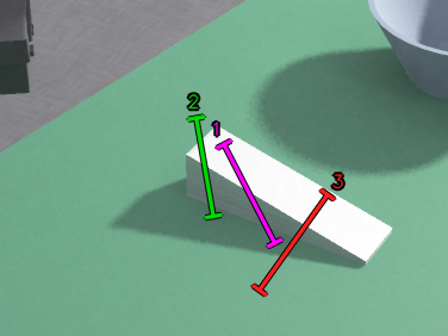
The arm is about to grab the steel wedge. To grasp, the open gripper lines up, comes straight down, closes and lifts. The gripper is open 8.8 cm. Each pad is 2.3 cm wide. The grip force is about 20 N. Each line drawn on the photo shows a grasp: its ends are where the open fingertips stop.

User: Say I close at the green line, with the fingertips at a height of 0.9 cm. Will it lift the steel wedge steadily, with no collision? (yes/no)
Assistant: no
